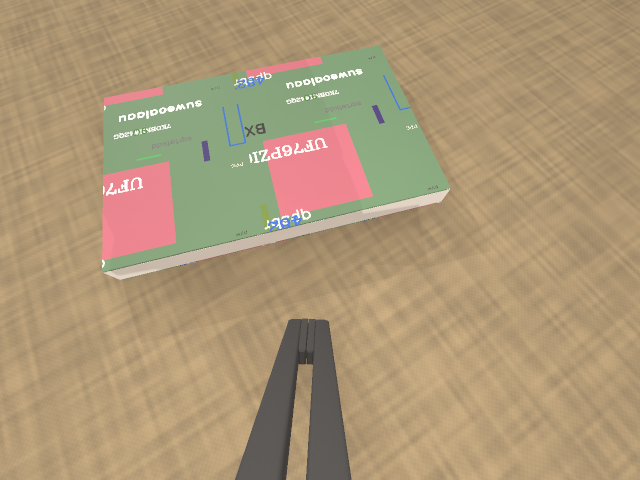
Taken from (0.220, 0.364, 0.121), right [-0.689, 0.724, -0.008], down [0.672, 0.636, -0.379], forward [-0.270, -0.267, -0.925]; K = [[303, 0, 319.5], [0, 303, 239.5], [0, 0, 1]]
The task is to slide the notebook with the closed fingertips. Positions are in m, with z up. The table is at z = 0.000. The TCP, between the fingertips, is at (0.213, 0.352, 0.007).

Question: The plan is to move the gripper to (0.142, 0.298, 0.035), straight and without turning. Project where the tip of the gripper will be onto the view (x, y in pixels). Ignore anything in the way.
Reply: (336, 82)

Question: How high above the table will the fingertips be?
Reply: 0.035 m

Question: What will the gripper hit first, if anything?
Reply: Nothing
